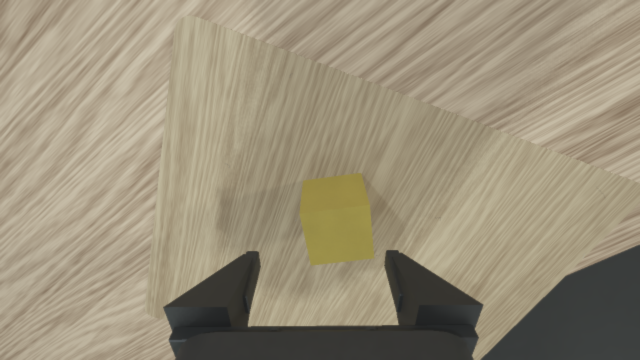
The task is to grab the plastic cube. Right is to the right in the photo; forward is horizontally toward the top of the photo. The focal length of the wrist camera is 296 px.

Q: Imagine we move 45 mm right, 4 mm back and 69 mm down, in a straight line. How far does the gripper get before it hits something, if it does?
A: About 38 mm
